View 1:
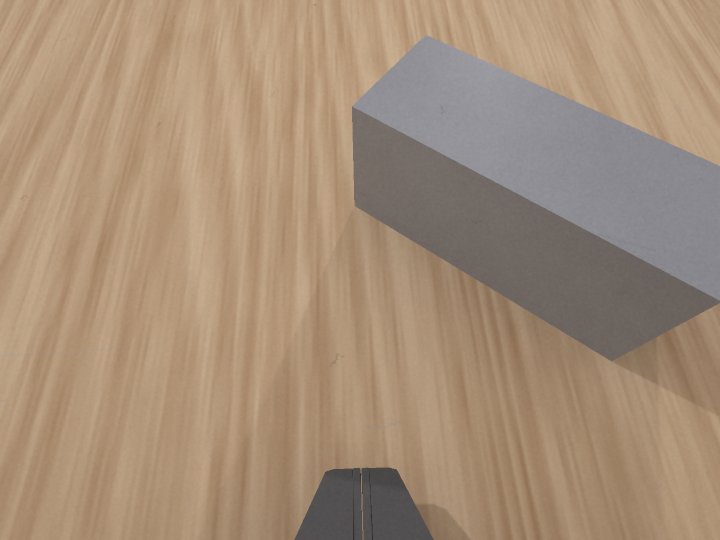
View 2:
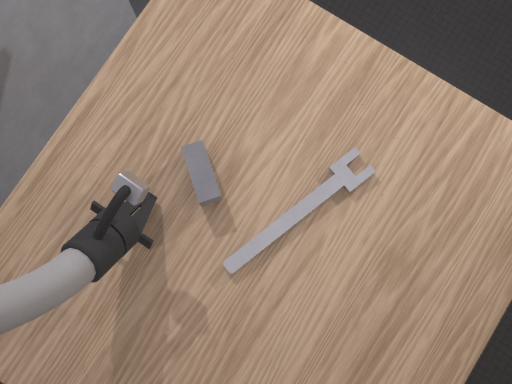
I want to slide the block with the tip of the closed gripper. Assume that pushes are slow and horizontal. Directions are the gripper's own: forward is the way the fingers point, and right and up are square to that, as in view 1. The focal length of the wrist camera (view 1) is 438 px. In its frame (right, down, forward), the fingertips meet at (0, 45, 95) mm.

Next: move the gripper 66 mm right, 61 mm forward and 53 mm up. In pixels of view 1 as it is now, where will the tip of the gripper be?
(570, 175)

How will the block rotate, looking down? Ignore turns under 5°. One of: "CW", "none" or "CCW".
CCW
